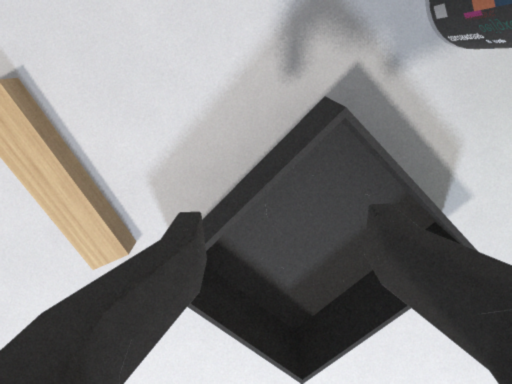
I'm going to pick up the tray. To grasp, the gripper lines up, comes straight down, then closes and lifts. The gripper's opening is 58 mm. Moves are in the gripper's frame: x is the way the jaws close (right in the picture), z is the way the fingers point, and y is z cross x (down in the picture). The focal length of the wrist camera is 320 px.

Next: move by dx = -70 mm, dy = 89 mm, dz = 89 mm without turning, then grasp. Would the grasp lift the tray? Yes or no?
Yes
